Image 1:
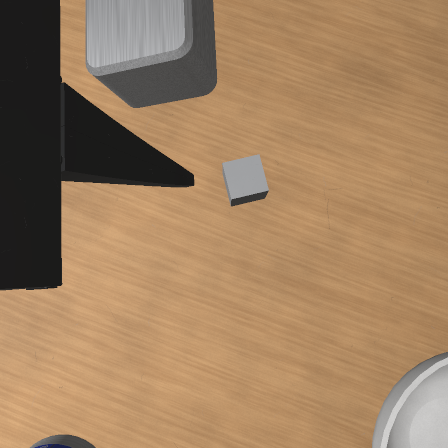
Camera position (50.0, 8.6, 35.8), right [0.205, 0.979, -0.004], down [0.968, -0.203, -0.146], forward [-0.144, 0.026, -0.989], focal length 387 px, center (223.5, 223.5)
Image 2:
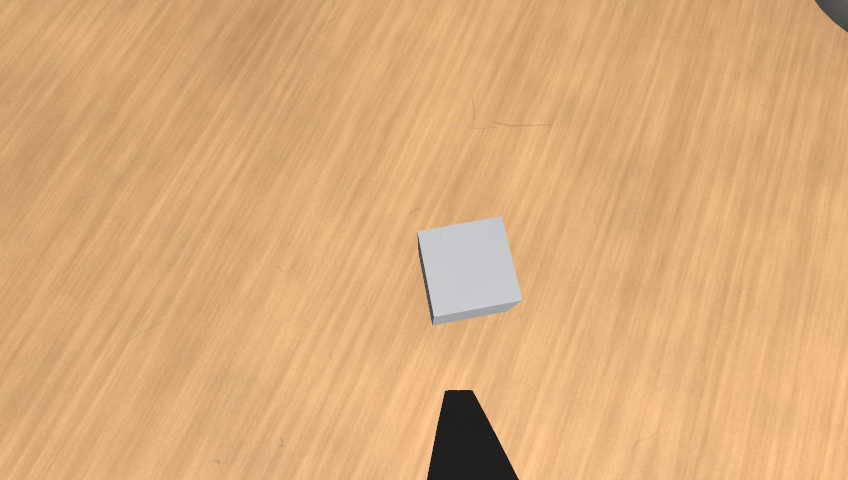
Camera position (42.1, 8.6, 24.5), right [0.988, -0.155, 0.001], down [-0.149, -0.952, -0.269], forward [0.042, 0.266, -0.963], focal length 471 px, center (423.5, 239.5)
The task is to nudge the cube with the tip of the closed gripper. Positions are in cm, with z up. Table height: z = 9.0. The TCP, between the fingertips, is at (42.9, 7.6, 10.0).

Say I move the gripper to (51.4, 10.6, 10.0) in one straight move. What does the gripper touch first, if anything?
Nothing

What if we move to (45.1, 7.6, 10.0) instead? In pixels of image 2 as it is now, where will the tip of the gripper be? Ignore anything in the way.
(530, 388)

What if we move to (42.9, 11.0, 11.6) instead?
(441, 278)

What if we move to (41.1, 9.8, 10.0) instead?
(384, 335)
